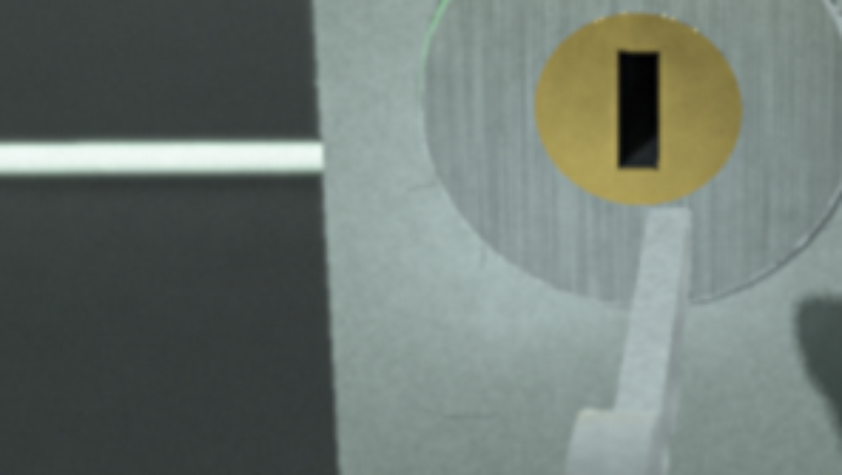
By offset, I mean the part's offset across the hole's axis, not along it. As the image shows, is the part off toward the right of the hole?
Yes
